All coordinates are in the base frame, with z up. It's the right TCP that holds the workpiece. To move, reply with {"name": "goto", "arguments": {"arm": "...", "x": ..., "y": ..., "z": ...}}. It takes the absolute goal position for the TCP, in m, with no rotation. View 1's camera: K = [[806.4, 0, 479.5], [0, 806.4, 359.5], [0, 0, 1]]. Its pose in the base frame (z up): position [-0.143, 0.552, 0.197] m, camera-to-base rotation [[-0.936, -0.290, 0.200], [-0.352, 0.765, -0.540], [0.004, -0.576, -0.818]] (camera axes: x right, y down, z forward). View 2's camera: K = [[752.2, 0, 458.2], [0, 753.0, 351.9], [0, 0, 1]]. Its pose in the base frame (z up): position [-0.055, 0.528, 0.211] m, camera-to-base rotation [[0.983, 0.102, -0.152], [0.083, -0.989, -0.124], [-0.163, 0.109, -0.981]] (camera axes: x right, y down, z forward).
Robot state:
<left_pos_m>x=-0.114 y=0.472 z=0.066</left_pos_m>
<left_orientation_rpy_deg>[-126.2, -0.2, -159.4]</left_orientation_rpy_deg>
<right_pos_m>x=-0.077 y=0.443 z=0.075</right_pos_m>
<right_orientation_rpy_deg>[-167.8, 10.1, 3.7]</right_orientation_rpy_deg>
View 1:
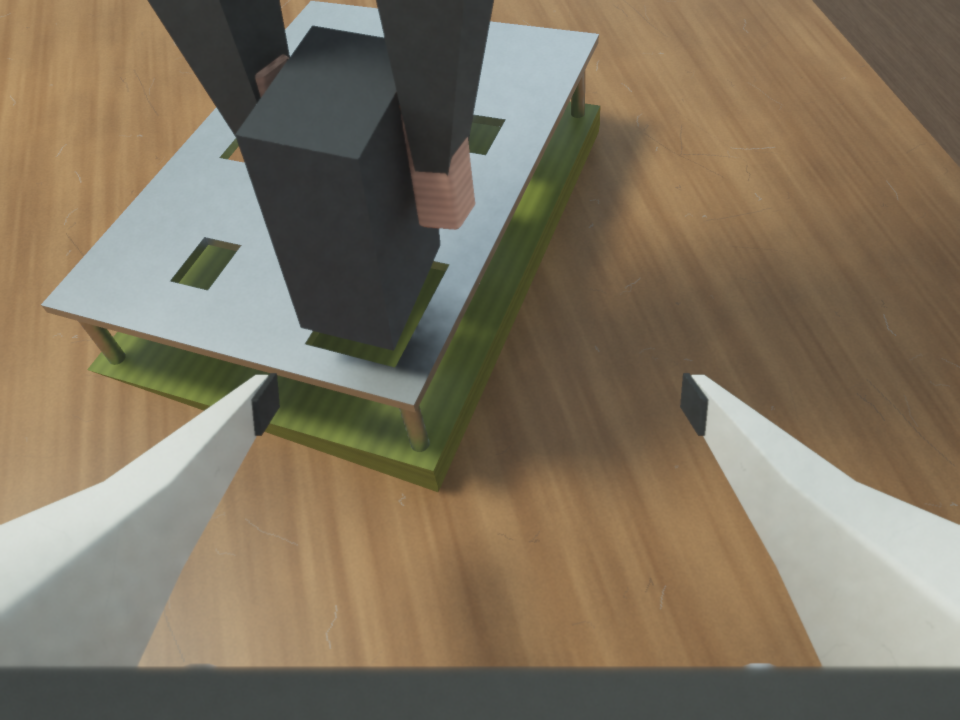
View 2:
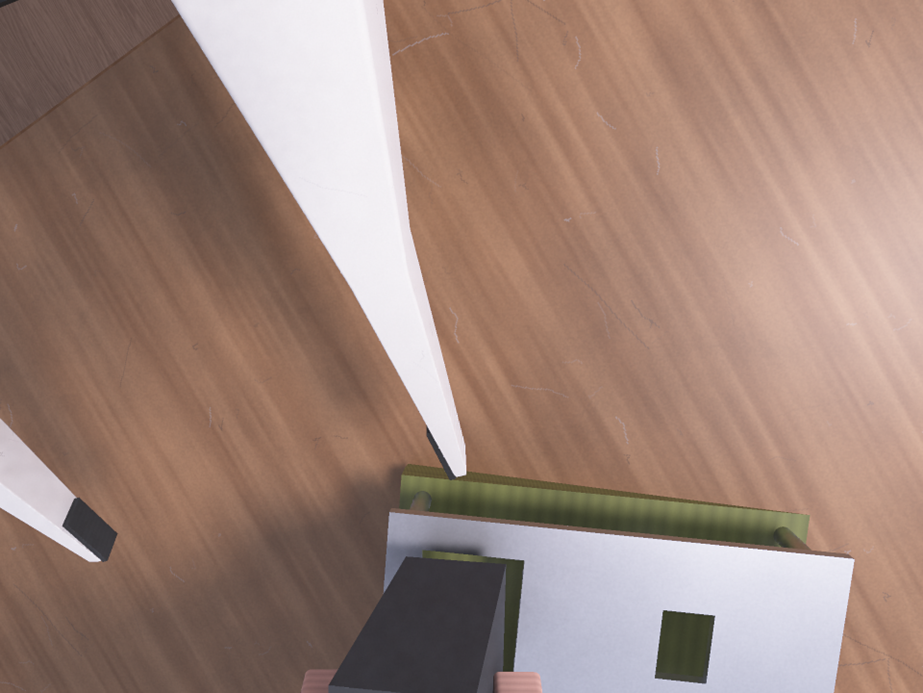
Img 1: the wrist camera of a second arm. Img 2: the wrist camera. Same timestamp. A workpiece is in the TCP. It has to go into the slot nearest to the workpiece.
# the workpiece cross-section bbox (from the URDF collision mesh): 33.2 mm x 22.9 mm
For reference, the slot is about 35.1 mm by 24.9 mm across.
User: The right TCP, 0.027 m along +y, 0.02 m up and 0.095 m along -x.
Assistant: {"name": "goto", "arguments": {"arm": "right", "x": -0.172, "y": 0.470, "z": 0.095}}

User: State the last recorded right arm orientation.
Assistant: [-167.8, 10.1, 3.7]
